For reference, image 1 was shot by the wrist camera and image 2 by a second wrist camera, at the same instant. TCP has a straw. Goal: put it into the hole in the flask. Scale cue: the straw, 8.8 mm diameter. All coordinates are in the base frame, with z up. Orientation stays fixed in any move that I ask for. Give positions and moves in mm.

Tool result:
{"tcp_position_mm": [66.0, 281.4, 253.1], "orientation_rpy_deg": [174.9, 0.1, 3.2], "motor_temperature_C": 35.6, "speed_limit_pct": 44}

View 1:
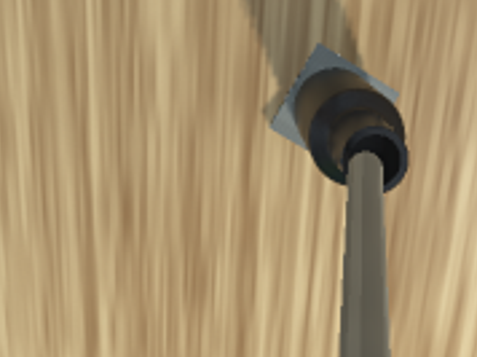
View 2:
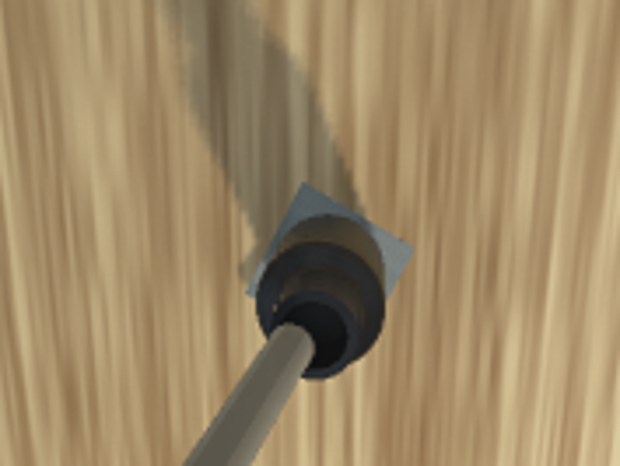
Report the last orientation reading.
[174.9, 0.1, 3.2]
